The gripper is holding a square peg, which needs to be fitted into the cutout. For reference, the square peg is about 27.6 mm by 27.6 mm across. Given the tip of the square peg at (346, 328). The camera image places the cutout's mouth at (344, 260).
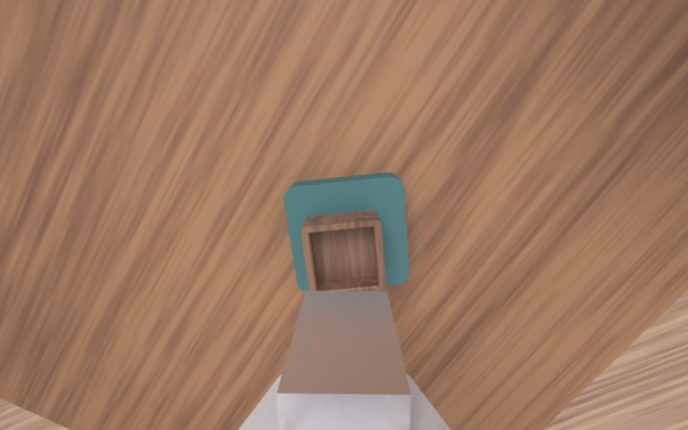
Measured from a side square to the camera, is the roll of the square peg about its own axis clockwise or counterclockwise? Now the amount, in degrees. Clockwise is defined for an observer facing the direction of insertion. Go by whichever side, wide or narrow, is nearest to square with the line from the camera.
Counterclockwise, 1°
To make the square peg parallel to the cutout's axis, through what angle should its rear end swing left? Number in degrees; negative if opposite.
-1
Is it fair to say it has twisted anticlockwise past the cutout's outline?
No
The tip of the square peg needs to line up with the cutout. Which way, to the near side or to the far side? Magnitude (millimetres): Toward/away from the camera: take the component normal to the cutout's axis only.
Near side, 7.5 mm
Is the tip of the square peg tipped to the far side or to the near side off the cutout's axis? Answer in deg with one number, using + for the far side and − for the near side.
4
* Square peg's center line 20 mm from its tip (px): (345, 364)
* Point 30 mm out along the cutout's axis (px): (344, 294)
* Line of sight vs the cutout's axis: 24°
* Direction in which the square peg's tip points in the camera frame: [0.02, -0.22, 0.97]
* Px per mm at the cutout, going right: 2.2
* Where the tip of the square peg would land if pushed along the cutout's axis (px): (346, 276)
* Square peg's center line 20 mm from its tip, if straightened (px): (346, 368)
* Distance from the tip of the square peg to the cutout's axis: 7.6 mm
